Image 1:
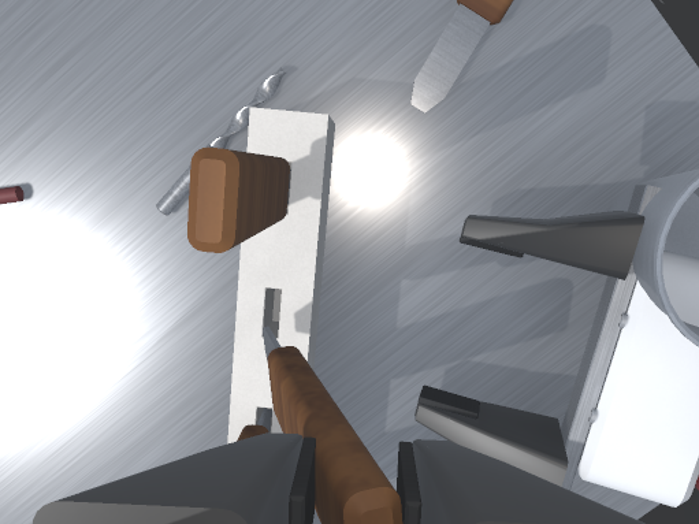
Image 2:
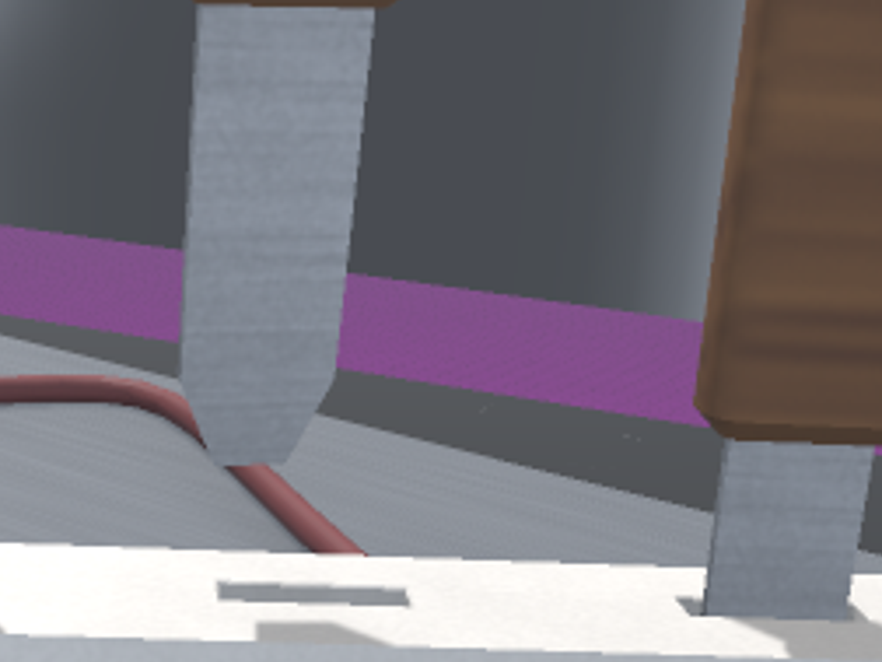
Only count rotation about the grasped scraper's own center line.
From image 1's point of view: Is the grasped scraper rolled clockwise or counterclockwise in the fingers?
Counterclockwise
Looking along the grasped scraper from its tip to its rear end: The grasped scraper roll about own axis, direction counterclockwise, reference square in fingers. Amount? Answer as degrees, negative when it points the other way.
-7
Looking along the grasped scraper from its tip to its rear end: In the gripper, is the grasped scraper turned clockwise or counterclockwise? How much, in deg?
Clockwise, 7°
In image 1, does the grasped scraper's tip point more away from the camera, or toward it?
Away
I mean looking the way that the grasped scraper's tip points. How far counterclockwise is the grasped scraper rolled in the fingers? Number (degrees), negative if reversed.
7
